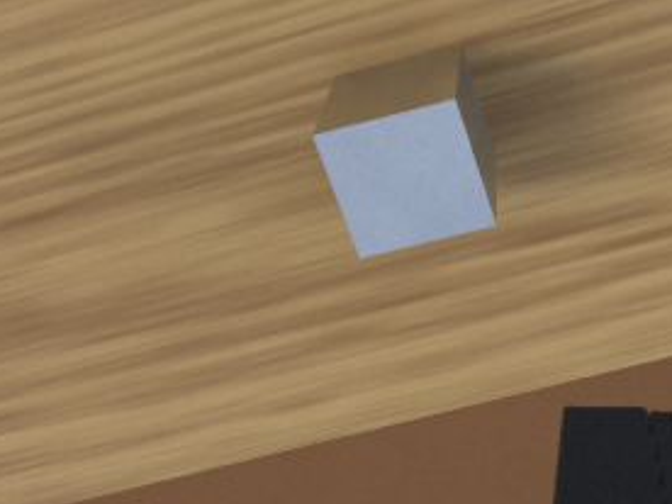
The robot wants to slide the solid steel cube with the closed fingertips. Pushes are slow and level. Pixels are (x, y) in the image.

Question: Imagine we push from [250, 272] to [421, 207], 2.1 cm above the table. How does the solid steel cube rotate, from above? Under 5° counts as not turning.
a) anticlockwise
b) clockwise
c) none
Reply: a

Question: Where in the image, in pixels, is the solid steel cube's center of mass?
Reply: [412, 147]

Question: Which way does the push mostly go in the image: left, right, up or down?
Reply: right
